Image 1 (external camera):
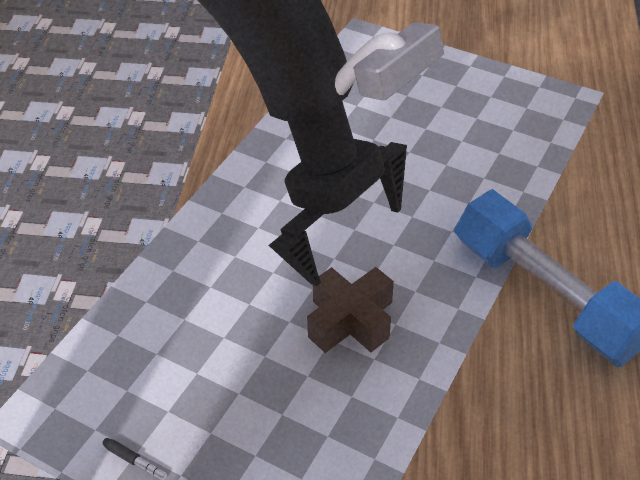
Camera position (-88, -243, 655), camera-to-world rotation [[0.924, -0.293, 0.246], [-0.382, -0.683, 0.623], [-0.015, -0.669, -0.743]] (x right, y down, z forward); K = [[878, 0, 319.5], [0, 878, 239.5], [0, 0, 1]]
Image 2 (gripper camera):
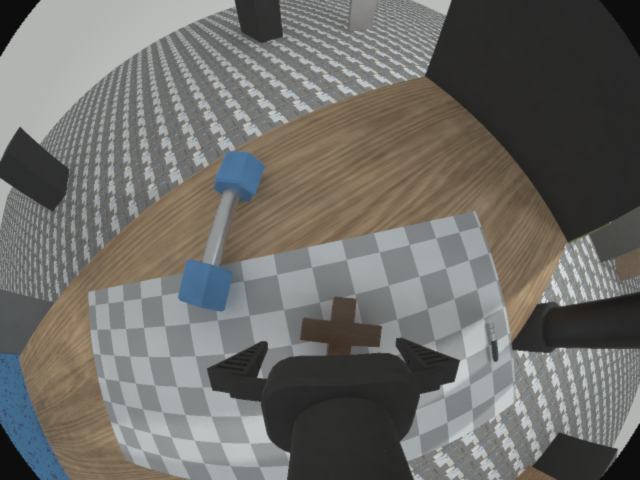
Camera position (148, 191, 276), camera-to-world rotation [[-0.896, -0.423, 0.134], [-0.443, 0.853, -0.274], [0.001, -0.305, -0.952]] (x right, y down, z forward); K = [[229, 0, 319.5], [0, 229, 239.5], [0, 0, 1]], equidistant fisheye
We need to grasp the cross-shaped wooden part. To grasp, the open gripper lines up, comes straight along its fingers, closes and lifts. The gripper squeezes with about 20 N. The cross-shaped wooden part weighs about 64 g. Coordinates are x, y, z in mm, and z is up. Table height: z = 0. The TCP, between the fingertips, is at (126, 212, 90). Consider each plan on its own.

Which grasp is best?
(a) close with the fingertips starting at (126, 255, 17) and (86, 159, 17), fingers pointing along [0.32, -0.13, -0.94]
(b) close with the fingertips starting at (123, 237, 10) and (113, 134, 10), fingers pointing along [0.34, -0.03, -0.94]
(a)

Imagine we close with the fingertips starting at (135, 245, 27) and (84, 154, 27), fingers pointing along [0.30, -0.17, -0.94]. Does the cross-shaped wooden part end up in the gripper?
Yes

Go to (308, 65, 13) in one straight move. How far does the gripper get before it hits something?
About 165 mm
